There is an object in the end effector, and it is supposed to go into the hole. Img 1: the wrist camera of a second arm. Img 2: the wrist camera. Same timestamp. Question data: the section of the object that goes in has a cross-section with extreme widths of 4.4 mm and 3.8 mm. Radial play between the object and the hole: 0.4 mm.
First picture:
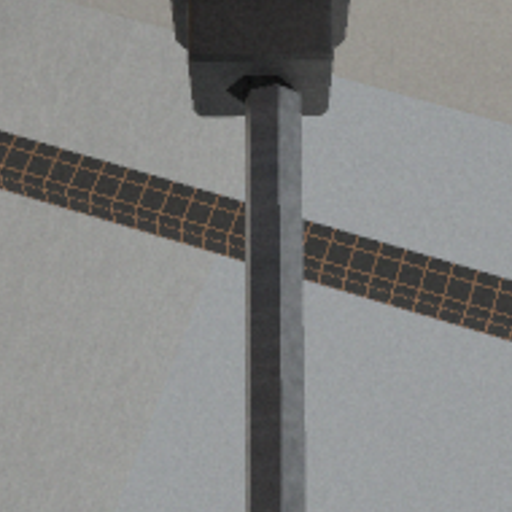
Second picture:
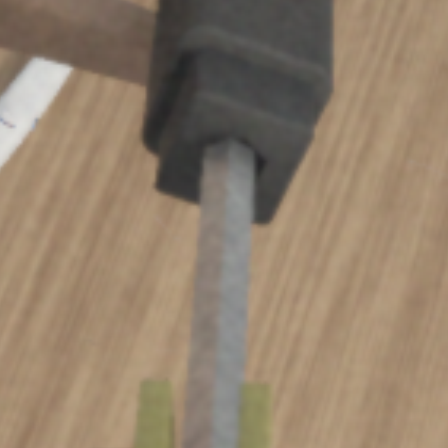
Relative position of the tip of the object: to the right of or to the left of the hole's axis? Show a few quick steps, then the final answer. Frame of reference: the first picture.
Tip at [272, 95], hole at [260, 89]
Gap along the axis ≈ 0.7 mm
Pushed straight in, it lands at [272, 86]
Its miss has a component of 11.9 px right
Scale that way ≈ 13.36 px/mm
Offset = 11.9 / 13.36 = 0.9 mm
=> Right

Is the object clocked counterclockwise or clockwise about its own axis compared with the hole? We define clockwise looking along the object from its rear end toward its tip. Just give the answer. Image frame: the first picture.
Counterclockwise
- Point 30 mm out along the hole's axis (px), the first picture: [262, 486]
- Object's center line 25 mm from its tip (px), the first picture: [274, 423]
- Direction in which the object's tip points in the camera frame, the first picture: [0.00, -0.96, 0.27]
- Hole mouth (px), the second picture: [233, 164]
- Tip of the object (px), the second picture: [229, 159]
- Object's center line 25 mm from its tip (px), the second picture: [215, 392]
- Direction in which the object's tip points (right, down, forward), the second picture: [-0.04, -0.72, 0.69]
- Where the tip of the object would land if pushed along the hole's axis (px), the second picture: [229, 153]
